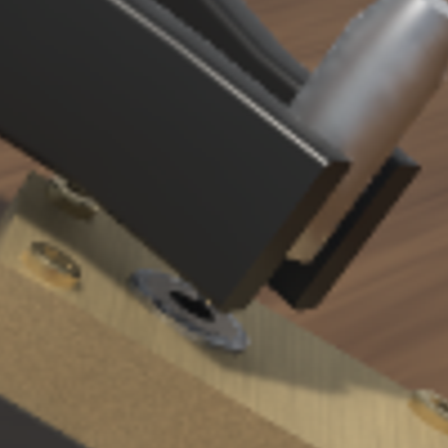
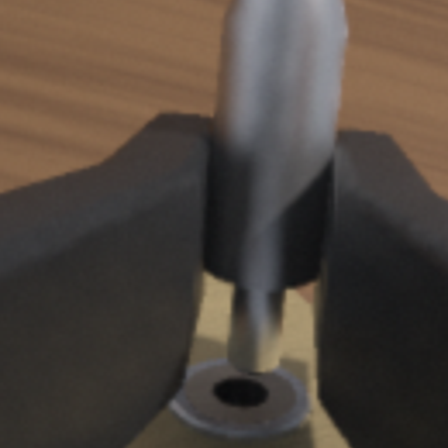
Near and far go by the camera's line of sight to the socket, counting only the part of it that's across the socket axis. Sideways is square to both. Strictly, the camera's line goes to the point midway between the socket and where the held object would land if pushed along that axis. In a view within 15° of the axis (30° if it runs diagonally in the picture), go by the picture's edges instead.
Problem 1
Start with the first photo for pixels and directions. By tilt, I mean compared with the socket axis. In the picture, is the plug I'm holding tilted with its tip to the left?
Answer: Yes
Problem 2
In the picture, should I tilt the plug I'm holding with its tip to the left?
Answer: No
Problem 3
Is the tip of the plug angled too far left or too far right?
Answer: Too far left
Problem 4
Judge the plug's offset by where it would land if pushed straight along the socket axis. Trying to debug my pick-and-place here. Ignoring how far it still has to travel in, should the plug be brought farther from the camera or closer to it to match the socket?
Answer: Farther
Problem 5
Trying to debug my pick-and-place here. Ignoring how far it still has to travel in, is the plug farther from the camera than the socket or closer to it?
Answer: Closer
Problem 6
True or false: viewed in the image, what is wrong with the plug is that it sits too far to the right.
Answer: True
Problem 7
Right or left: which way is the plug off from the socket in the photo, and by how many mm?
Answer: Right, 1.7 mm
